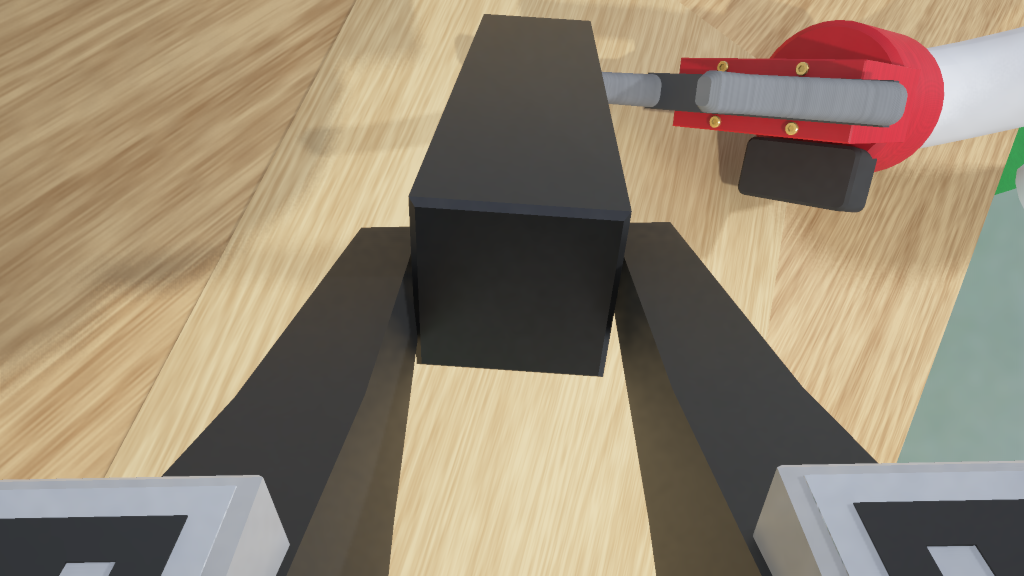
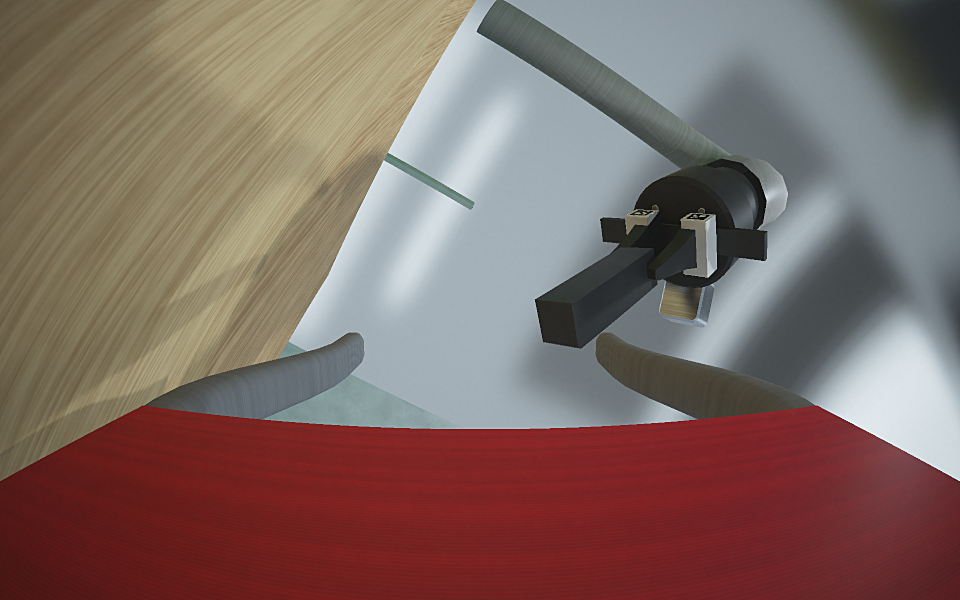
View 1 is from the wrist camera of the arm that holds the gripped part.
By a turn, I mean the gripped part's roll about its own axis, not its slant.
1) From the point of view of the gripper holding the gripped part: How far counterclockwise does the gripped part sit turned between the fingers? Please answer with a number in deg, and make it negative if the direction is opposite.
-3.8
